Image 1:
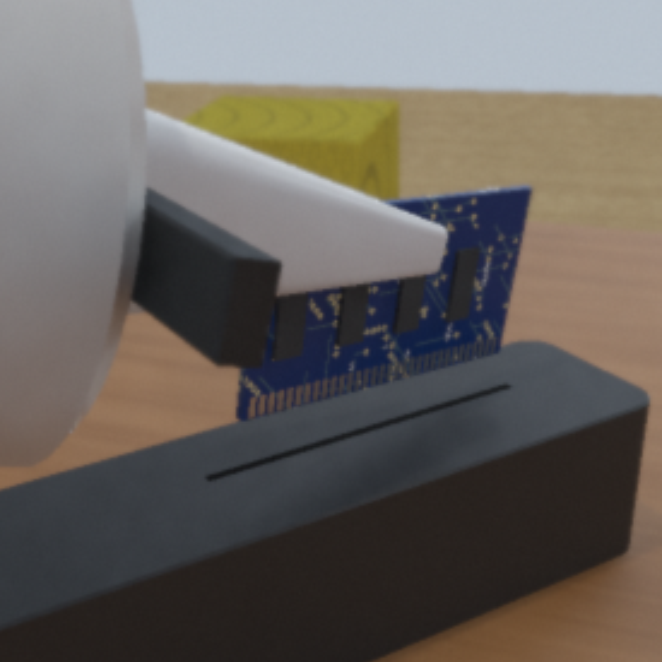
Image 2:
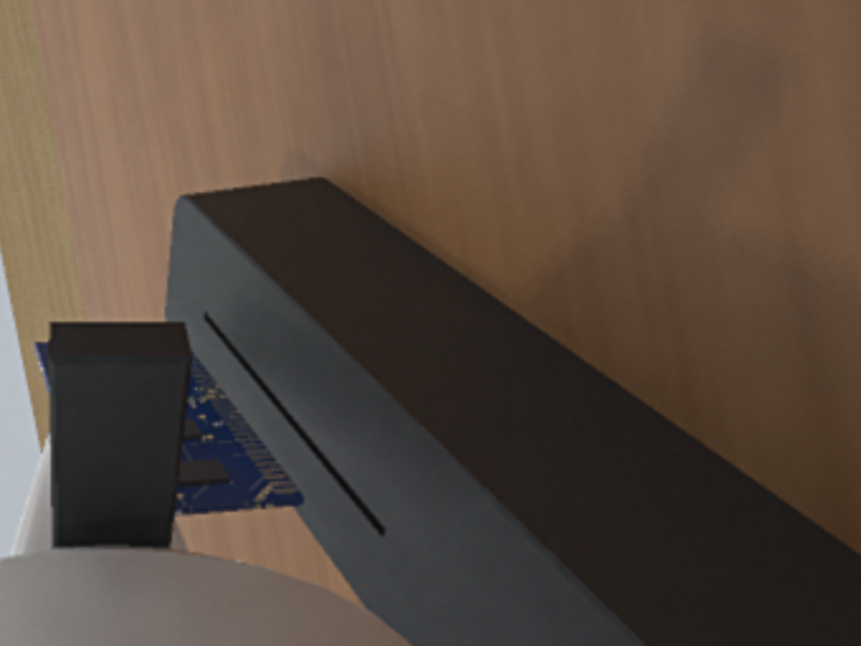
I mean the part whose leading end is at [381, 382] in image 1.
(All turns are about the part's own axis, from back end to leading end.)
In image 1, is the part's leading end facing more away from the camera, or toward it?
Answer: away
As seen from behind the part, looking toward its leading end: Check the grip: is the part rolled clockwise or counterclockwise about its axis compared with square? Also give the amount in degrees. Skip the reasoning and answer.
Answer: counterclockwise, 12°
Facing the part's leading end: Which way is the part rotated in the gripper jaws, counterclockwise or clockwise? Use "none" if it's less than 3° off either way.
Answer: clockwise
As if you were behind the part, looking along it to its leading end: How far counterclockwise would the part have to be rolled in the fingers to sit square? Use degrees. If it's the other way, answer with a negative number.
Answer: -12
